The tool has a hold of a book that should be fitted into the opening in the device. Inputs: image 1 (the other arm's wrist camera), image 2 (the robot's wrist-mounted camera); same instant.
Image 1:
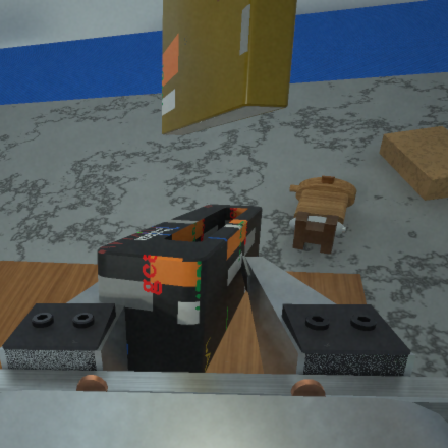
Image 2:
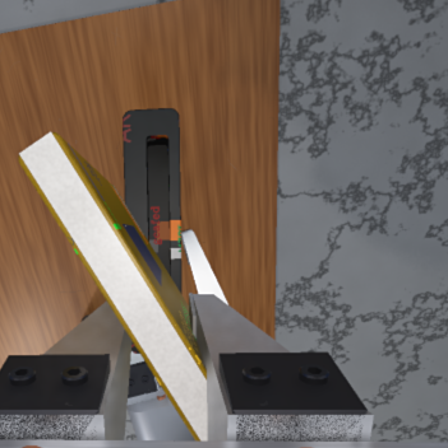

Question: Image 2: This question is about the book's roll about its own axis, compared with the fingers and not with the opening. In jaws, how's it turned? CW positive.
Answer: -30.5°
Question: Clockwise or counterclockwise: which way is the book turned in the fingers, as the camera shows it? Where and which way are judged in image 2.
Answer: counterclockwise
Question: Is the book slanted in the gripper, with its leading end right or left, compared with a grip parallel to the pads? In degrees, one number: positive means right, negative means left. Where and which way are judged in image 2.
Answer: 0.0
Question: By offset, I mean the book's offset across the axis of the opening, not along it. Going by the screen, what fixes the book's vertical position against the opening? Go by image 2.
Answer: Bring it higher
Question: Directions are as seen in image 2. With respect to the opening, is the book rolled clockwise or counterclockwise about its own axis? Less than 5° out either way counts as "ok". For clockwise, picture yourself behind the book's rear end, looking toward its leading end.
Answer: counterclockwise
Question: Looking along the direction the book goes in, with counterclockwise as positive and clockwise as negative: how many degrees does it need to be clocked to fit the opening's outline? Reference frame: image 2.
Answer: -30.5°
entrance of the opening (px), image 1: [216, 219]
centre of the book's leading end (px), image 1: [203, 125]
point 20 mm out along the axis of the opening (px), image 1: [219, 160]
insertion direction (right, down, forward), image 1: [-0.01, 0.96, 0.27]
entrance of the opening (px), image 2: [159, 228]
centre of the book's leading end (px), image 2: [157, 276]
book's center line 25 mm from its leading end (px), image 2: [157, 283]
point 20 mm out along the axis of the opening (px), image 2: [158, 227]
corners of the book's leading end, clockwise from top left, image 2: [95, 197], [113, 185], [219, 354], [200, 365]
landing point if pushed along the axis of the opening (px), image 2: [158, 271]
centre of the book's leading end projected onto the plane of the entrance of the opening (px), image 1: [199, 228]
